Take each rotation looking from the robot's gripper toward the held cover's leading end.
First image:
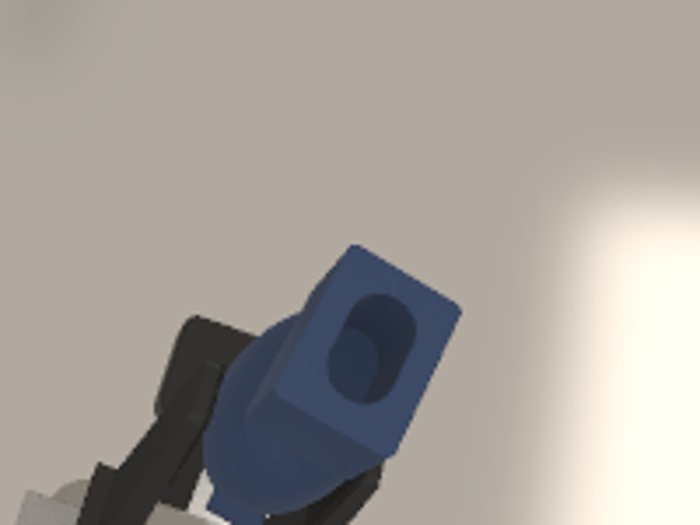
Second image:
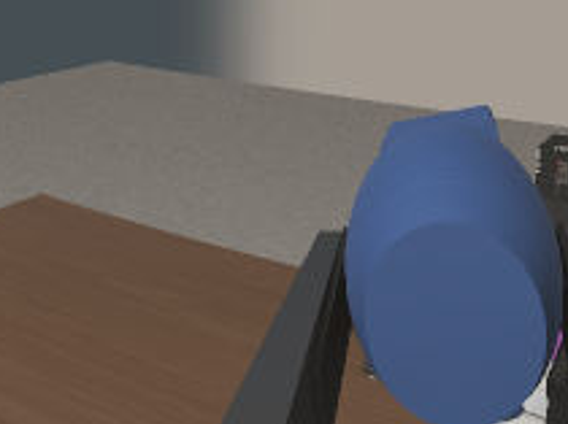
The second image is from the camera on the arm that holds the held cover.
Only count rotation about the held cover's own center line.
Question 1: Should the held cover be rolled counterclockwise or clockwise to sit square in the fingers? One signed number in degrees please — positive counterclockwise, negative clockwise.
-10.4
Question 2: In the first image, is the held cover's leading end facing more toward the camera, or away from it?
Toward
